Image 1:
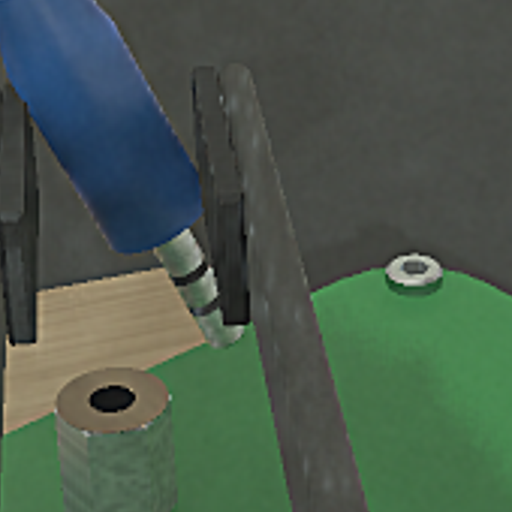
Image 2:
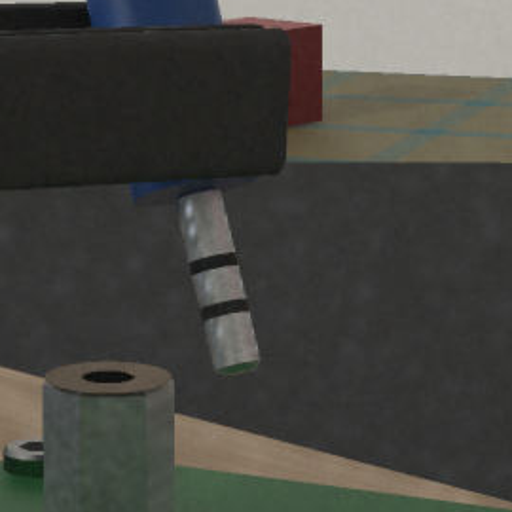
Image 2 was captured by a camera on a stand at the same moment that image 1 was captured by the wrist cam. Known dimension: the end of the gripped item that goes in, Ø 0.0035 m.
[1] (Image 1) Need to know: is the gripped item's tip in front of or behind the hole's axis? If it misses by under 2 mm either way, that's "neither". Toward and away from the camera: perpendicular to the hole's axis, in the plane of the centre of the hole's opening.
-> Behind

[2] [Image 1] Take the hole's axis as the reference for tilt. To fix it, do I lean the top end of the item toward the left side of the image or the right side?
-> Right side

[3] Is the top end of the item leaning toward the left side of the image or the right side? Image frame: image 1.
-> Left side

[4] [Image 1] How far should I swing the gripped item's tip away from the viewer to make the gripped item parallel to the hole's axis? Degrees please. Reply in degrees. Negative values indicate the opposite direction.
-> -1
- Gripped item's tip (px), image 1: [229, 338]
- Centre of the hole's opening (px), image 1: [112, 399]
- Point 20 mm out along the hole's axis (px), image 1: [94, 194]
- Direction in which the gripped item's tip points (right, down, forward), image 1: [0.44, 0.80, 0.40]
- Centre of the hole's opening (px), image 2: [108, 377]
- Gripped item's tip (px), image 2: [239, 372]
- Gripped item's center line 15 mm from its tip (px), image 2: [193, 176]
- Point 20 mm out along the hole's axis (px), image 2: [106, 118]
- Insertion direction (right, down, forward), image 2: [0.02, 0.98, 0.18]
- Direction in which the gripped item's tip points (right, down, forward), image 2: [0.21, 0.96, -0.17]
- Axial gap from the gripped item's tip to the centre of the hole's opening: 2.0 mm
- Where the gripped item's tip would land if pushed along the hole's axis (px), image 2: [239, 399]
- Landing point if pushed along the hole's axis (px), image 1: [230, 358]
